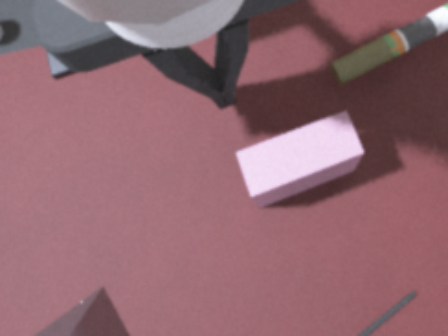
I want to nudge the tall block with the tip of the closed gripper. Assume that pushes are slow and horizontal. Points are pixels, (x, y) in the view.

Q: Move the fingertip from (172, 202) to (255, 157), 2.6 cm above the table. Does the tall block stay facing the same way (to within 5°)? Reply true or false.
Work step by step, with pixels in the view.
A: In the view, it goes mostly right.
The center of mass is at (300, 162).
The push's line passes above the center of mass.
Pushing right, above the center of mass, turns it clockwise.
Answer: false
